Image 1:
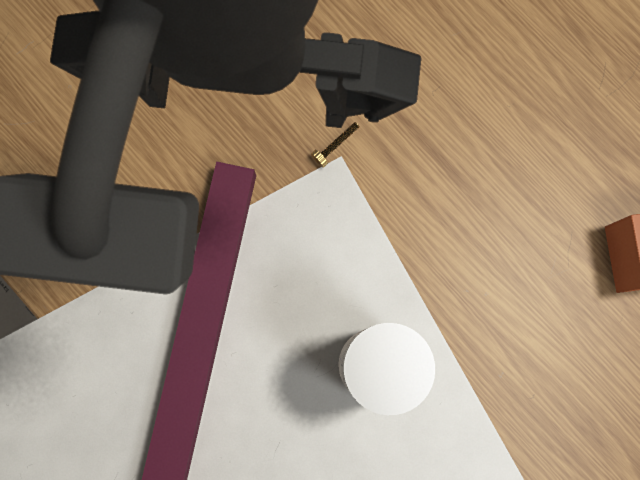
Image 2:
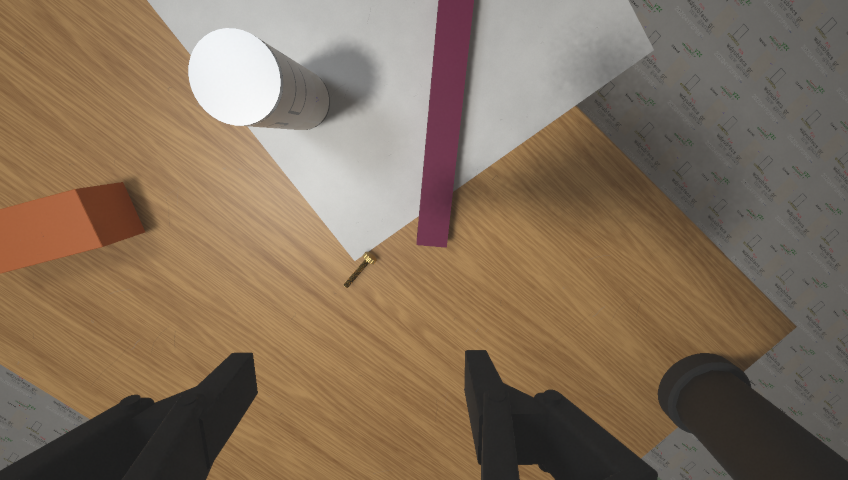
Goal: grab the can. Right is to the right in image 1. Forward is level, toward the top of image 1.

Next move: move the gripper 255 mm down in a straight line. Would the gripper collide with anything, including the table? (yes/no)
yes
